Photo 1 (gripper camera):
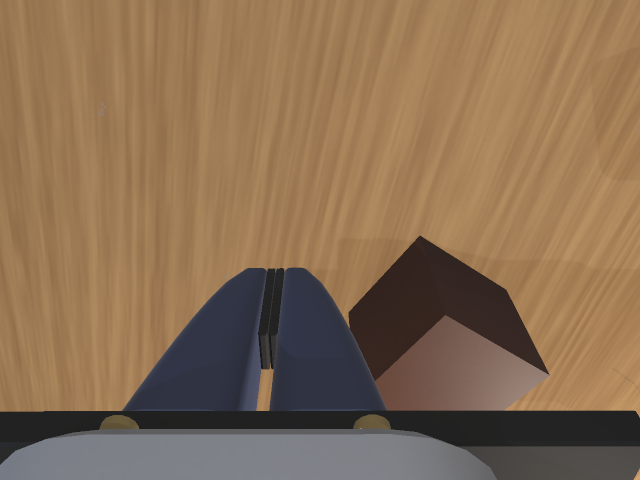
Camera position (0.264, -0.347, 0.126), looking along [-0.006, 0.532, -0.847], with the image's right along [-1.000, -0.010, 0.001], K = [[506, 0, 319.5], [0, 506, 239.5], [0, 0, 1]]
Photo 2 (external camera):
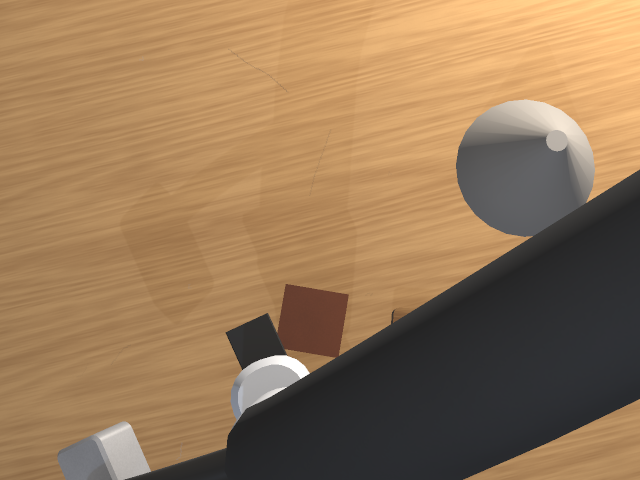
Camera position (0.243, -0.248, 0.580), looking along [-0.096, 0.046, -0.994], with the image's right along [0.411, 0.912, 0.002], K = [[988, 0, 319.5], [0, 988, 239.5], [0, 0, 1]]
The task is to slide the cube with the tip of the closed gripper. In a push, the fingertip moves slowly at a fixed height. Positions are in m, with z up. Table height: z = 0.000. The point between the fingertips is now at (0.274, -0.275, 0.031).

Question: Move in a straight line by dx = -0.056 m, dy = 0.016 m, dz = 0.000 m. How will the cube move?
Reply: It slides, and turns clockwise by about 50° (seen from above).

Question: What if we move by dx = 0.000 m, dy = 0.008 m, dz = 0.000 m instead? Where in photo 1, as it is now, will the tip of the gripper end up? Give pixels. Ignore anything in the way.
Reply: (278, 312)

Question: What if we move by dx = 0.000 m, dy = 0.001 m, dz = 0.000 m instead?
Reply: (277, 287)

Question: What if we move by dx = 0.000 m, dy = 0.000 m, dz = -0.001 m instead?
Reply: (277, 281)

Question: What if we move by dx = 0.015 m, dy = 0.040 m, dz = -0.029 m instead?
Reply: (242, 329)

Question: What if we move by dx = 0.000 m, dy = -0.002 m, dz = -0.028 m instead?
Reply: (284, 215)

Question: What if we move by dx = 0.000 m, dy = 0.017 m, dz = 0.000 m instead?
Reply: (279, 339)
